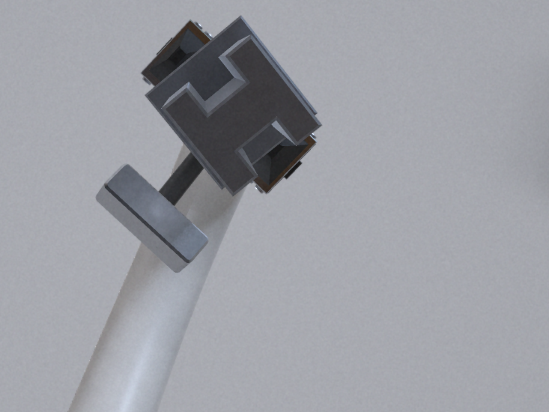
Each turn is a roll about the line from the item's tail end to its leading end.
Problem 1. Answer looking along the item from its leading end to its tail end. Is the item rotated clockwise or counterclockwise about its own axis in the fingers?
clockwise
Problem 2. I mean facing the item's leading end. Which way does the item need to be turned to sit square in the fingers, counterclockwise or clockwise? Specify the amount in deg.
counterclockwise, 7°
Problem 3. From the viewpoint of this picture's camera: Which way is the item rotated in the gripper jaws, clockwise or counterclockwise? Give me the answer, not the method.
clockwise
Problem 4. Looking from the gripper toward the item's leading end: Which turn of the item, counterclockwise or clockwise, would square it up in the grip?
clockwise
